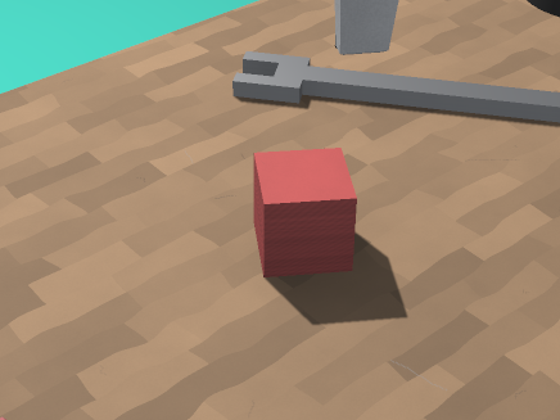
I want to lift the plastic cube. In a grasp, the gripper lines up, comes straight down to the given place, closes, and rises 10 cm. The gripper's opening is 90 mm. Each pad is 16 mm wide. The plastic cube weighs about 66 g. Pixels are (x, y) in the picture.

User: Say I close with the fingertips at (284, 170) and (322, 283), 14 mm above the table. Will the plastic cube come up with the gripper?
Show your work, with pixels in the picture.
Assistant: Way in: clear.
The fingers overlap it by 28 mm from their tips.
Width at the pads: 42 mm
Once gripped, the pads press on it head-on.
Weight: about 66 g
Center of mass: (303, 211), 1 mm horizontally from the middle of where it's gripped
The pads can hold that.
Answer: Yes.
